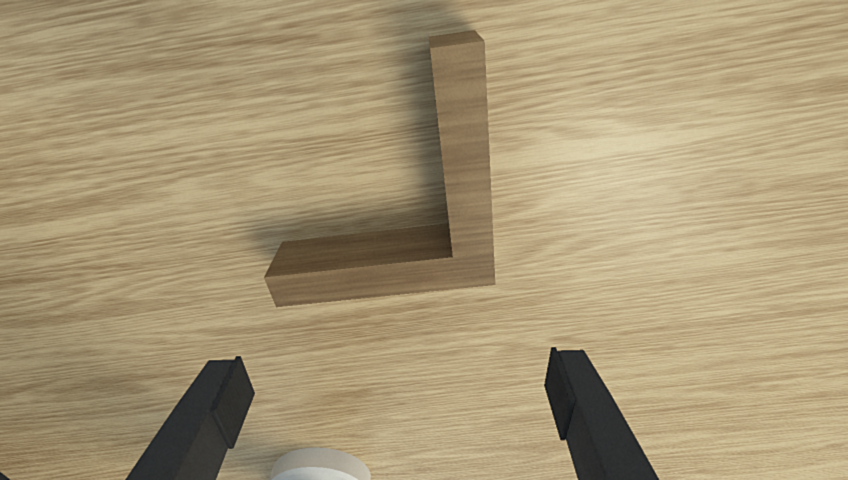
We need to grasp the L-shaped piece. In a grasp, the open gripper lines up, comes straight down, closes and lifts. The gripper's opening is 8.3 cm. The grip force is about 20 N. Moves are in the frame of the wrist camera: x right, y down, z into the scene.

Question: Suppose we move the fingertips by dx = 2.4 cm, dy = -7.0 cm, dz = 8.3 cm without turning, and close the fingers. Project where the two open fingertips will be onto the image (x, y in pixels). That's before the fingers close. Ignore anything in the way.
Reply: (370, 172) and (545, 166)

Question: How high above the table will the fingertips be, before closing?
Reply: 2.4 cm

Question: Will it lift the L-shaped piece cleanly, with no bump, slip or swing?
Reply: Yes

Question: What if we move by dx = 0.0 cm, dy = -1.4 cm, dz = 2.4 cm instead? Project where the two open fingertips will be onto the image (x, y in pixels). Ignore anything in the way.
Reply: (280, 310) and (527, 303)

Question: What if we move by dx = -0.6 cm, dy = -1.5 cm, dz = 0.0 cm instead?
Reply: (225, 320) and (523, 311)

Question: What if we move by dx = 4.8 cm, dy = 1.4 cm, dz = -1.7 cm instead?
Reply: (419, 455) and (769, 446)

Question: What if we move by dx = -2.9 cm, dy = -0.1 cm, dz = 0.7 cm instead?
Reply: (160, 364) and (439, 356)

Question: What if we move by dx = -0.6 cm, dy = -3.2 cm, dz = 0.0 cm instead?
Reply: (227, 261) and (525, 251)

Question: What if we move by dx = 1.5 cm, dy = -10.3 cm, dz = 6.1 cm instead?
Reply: (343, 87) and (539, 80)

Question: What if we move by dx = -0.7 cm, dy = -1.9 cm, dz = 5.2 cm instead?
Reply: (285, 287) and (491, 281)
